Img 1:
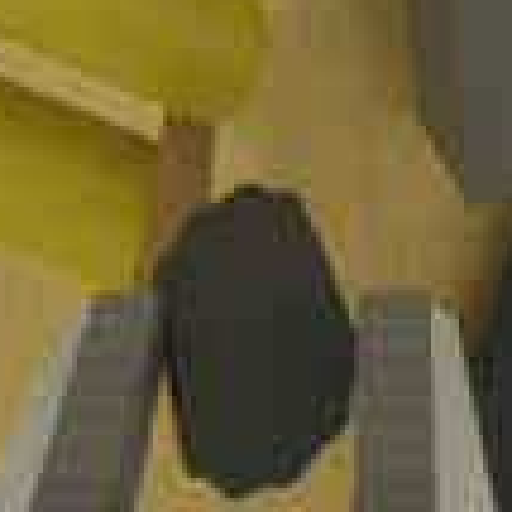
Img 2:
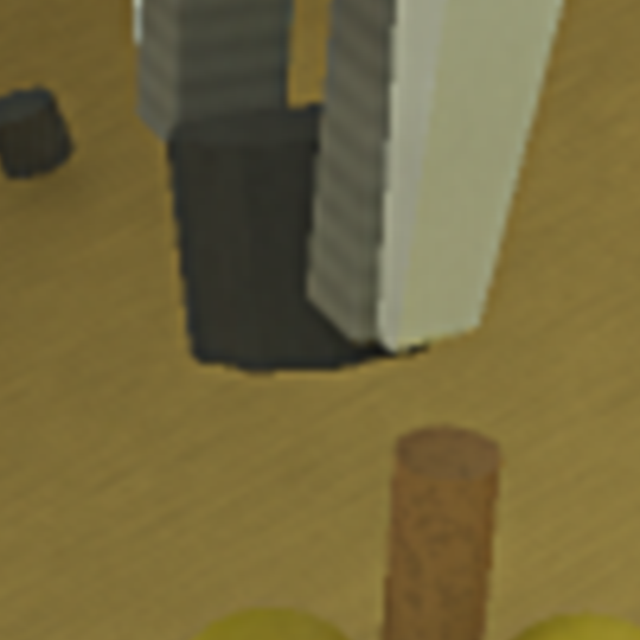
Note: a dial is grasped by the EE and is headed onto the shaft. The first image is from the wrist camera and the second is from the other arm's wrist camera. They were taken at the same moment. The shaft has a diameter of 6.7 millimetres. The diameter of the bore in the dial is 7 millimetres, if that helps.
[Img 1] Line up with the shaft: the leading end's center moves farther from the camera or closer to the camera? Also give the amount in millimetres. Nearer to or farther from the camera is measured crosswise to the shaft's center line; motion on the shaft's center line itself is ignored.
6.2 mm farther

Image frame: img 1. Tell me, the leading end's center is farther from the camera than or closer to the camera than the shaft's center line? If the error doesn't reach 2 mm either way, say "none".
closer

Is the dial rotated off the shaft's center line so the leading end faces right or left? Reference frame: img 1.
left

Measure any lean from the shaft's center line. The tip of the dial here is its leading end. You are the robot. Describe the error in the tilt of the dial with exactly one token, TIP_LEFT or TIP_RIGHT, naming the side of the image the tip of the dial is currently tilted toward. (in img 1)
TIP_LEFT

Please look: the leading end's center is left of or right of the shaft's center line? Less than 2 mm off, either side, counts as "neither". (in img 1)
right

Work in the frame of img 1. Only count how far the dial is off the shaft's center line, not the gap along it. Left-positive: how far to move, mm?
6.5 mm
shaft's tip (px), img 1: [168, 280]
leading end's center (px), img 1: [236, 267]
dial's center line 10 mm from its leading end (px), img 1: [263, 360]
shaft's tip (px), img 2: [447, 452]
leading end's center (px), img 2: [318, 341]
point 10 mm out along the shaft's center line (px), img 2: [459, 309]
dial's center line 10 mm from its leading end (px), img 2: [303, 180]
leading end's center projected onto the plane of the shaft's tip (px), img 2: [315, 418]
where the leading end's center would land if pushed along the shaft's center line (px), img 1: [239, 220]

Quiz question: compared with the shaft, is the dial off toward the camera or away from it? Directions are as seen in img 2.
Away from it

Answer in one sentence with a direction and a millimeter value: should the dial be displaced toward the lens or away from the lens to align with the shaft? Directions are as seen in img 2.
It should be displaced 3.2 mm toward the lens.
